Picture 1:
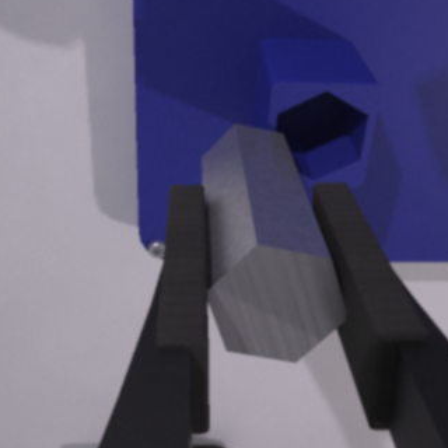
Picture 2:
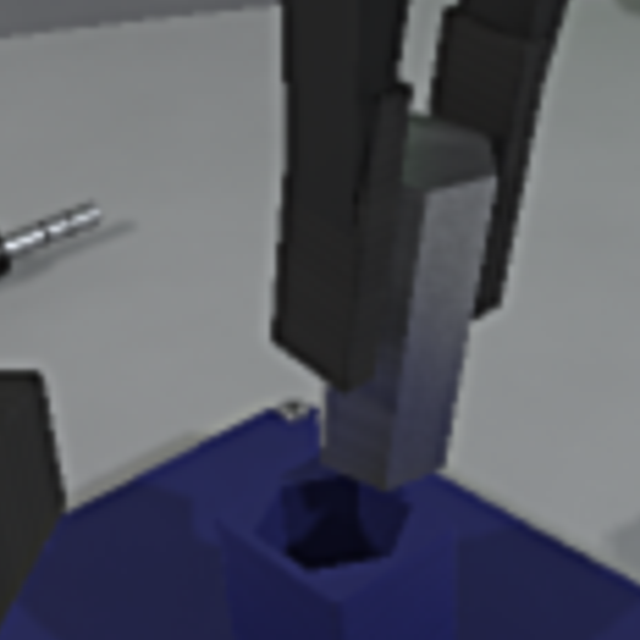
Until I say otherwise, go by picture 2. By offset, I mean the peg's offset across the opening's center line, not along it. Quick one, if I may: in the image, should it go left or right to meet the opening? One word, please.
left

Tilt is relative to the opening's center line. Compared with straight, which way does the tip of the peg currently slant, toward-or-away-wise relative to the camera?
Away from the camera

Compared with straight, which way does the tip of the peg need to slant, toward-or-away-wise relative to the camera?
Toward the camera

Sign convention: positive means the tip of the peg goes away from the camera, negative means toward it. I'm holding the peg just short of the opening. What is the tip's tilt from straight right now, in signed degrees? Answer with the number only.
7

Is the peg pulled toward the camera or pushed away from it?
pushed

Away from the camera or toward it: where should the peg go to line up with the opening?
Toward it

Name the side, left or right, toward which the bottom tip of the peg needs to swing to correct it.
right

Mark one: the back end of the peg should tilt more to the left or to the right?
left

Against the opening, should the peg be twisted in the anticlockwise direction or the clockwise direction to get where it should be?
clockwise

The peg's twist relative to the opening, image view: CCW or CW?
CCW
